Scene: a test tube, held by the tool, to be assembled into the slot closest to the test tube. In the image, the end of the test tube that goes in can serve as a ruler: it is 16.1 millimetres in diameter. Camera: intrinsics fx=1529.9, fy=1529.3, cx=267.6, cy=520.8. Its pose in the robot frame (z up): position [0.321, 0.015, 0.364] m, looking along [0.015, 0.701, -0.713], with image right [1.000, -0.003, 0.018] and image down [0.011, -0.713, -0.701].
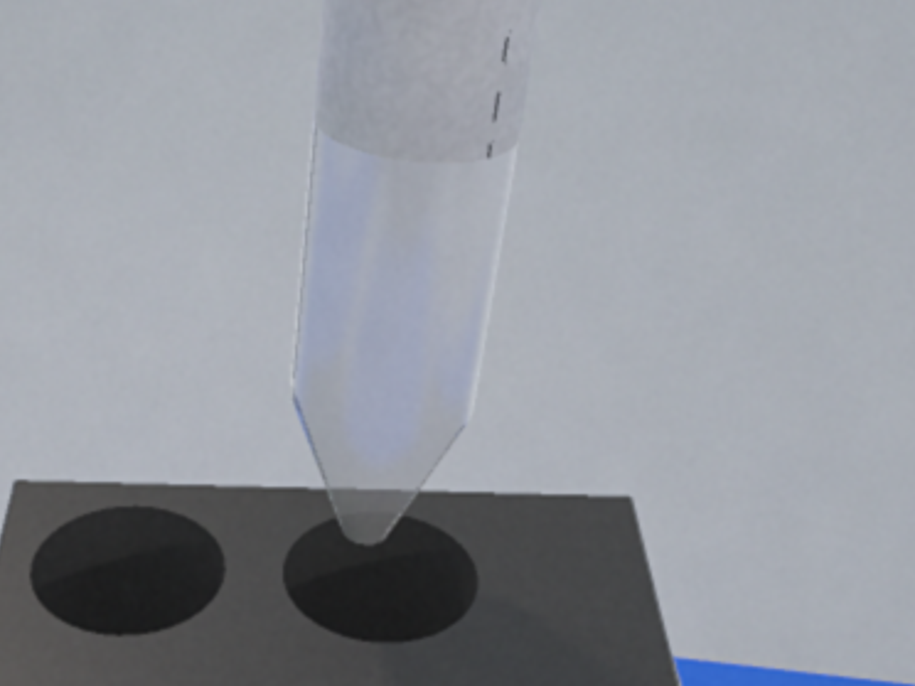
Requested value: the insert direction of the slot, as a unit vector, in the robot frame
[0.00, -0.10, -1.00]

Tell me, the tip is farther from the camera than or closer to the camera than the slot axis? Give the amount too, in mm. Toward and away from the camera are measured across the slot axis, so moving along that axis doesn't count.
0.9 mm farther

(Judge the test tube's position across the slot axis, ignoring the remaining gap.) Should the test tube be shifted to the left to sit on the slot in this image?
No

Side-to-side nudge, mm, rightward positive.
1.8 mm

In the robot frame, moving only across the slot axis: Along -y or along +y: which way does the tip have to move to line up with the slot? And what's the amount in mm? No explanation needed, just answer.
1.0 mm -y

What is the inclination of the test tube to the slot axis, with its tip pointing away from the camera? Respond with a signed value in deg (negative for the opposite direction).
-5

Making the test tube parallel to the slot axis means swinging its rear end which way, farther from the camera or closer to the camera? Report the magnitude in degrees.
5° closer

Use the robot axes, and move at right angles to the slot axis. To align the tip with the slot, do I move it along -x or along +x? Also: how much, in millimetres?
1.7 mm +x

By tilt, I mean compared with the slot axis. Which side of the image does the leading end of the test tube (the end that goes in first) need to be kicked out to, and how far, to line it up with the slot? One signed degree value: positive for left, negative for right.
-2°

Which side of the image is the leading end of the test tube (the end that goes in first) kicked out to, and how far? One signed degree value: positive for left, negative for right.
2°

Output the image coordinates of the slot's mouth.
(380, 574)

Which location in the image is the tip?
(364, 531)

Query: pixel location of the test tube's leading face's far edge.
(365, 519)

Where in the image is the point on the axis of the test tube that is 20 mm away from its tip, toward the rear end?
(388, 341)

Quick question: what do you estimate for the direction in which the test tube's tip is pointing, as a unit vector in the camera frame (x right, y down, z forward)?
[-0.07, 0.82, 0.57]

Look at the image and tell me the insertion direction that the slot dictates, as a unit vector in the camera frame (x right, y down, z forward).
[-0.01, 0.77, 0.64]

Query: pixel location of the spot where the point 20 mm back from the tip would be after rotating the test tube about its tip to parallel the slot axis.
(377, 351)

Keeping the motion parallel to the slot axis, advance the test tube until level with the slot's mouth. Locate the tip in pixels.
(362, 567)
